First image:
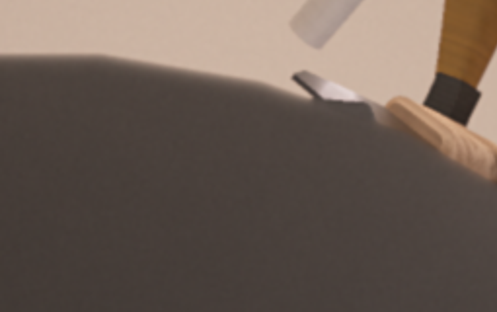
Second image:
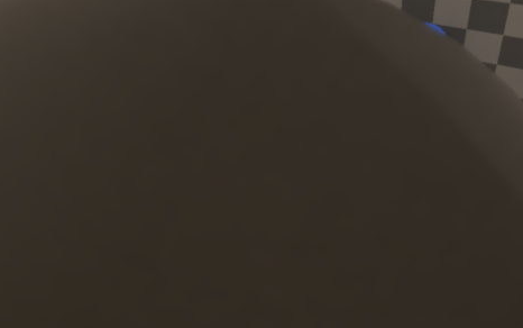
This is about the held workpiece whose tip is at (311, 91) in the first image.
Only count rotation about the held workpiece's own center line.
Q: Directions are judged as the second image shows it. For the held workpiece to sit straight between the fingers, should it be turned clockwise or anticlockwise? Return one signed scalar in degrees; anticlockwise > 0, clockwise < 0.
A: -13
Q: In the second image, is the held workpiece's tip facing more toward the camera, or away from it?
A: Away
